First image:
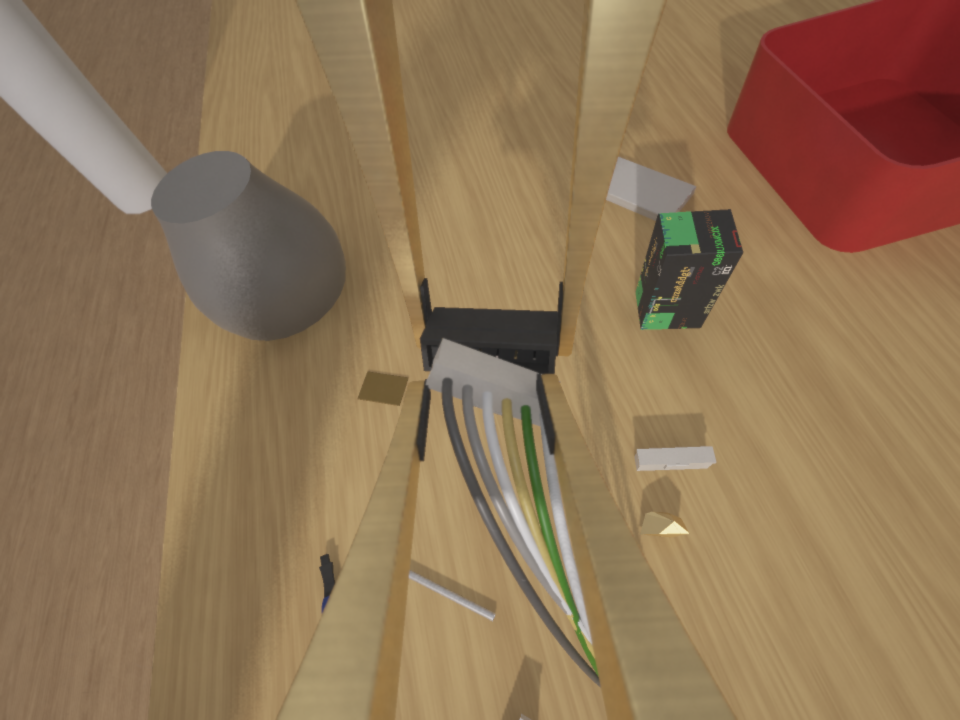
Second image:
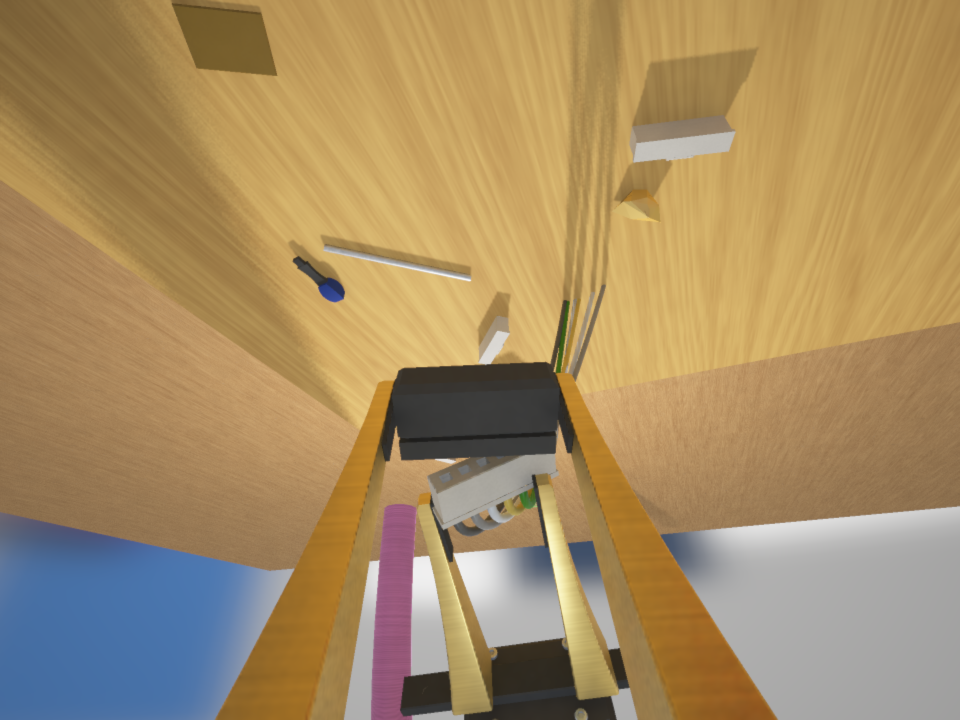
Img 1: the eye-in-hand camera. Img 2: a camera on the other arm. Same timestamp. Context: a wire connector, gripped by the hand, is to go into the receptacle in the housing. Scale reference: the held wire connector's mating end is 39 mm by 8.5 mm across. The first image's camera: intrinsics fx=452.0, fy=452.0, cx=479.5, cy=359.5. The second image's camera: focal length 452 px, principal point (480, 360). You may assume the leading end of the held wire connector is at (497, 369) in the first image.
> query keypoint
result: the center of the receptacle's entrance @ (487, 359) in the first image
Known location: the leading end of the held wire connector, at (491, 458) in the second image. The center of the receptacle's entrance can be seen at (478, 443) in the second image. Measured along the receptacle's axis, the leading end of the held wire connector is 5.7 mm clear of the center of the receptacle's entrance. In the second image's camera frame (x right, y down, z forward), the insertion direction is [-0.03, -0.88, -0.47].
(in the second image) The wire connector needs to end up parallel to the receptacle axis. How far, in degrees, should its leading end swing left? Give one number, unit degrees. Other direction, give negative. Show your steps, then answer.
Leading end at (491, 458)
10 mm back along its center line: (495, 482)
If it were straight, that would be at (492, 483)
The difference has a component of 3.1 px right
At about 3.22 px/mm, that's 3.1 / 3.22 = 1.0 mm
Its tail end leans asin(1.0 / 10) = 6° that way, so its leading end points left
So: -6
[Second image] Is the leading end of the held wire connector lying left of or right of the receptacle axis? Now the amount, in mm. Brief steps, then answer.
Leading end at (491, 458), receptacle at (478, 443)
Gap along the axis ≈ 5.7 mm
Pushed straight in, it lands at (491, 443)
Its miss has a component of 13.4 px right
Scale that way ≈ 3.4 px/mm
Offset = 13.4 / 3.4 = 3.9 mm
So: Right, 3.9 mm
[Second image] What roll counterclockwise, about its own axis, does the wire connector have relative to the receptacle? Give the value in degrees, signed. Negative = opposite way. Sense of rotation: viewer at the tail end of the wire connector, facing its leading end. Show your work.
Across its leading end, its midline runs from (431, 483) to (546, 434)
Matched to the receptacle, that would run from (427, 465) to (556, 450)
So it's rolled about 24° clockwise
So: -24
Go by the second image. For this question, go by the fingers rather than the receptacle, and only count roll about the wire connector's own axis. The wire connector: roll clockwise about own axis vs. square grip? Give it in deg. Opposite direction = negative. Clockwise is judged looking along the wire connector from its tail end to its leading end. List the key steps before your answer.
Across its leading end, its midline runs from (431, 483) to (546, 434)
Square in the fingers, that would run from (427, 465) to (556, 450)
So it's rolled about 25° clockwise
So: +25
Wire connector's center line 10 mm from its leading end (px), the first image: (497, 389)
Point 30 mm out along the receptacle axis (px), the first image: (473, 421)
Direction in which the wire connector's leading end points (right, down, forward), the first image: [0.04, -0.56, 0.83]
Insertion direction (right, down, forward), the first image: [0.14, -0.56, 0.82]
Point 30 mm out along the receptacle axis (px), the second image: (481, 516)
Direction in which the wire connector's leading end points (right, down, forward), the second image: [-0.13, -0.87, -0.47]
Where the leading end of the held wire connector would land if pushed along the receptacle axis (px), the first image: (499, 359)
